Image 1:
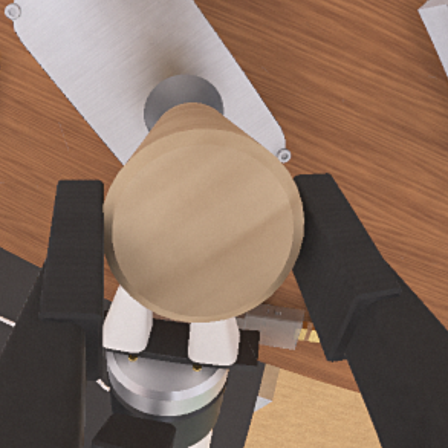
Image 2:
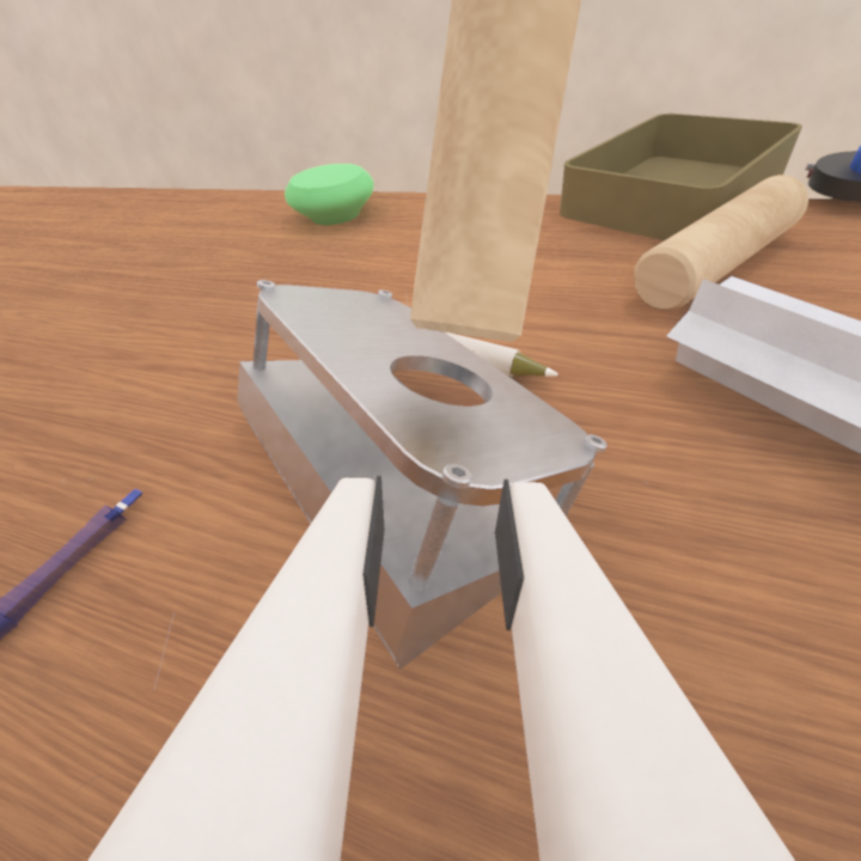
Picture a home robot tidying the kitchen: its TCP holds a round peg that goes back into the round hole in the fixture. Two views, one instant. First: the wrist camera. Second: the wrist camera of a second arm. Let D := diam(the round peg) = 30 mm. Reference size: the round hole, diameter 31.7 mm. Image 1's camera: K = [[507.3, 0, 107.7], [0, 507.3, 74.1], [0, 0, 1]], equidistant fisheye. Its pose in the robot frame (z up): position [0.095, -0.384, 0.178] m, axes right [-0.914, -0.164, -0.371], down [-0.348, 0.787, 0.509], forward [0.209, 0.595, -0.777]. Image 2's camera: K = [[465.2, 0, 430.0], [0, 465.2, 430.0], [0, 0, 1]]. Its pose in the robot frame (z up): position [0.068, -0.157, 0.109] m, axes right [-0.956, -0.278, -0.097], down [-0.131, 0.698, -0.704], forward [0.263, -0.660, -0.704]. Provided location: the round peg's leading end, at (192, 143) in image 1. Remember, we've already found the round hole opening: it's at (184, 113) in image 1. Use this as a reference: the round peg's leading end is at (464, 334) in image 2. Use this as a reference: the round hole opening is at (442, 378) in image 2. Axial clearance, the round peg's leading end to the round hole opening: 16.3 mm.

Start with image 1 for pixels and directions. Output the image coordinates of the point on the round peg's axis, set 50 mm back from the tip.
(194, 164)
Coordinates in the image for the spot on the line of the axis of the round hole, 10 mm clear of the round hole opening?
(186, 122)
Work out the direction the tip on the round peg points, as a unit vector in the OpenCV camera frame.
[0.15, 0.02, 0.99]
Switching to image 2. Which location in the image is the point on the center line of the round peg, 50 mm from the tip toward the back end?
(495, 130)
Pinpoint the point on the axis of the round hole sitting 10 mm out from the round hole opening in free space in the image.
(451, 347)
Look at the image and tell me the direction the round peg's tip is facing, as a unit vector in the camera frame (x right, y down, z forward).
[-0.14, 0.97, 0.20]
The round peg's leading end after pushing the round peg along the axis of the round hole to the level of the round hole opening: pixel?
(447, 388)
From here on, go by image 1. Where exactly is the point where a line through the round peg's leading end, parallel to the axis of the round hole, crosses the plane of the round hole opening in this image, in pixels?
(187, 125)
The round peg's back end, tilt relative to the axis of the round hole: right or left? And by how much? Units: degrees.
Left, 1°
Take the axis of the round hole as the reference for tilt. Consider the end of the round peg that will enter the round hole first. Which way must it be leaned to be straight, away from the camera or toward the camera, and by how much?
Toward the camera, 19°
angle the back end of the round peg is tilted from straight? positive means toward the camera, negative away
+19°
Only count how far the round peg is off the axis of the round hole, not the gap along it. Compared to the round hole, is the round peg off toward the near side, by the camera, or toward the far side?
Toward the far side, 5.7 mm.
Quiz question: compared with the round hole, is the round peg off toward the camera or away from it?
Away from it
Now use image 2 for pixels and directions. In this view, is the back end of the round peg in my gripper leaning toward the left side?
Yes
